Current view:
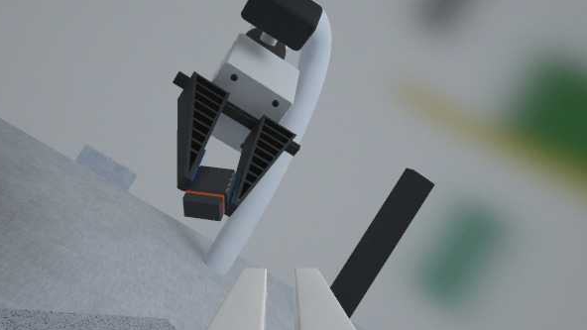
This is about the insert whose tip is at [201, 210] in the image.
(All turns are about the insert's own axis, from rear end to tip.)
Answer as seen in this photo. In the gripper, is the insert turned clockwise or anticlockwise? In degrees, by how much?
30.4° anticlockwise
